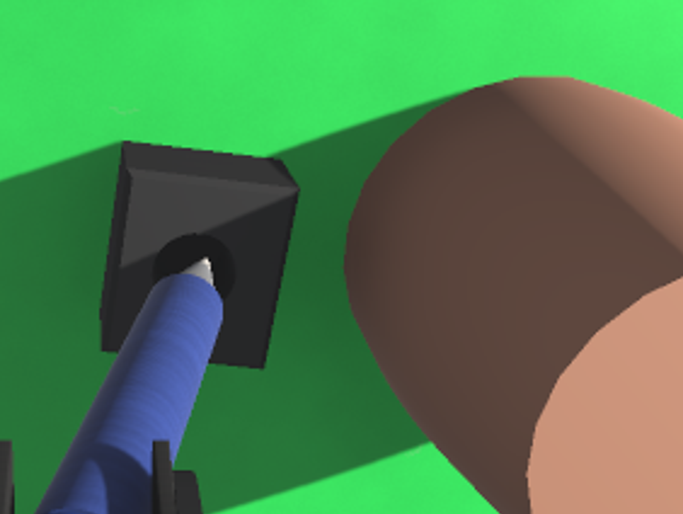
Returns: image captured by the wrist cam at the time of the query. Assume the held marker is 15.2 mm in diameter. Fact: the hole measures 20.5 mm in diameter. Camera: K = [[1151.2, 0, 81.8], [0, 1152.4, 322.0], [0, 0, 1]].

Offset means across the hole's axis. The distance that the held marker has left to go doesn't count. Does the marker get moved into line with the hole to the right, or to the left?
left
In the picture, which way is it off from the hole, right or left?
right
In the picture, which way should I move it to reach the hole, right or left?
left
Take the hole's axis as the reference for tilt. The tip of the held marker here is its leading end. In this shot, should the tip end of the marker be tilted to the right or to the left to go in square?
It should be tilted to the left.
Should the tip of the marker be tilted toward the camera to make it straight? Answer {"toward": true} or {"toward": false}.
{"toward": true}
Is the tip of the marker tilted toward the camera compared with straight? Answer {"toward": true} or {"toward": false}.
{"toward": false}
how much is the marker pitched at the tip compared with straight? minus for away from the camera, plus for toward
-4°
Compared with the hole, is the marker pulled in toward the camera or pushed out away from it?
Pulled in
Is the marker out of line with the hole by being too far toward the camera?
Yes
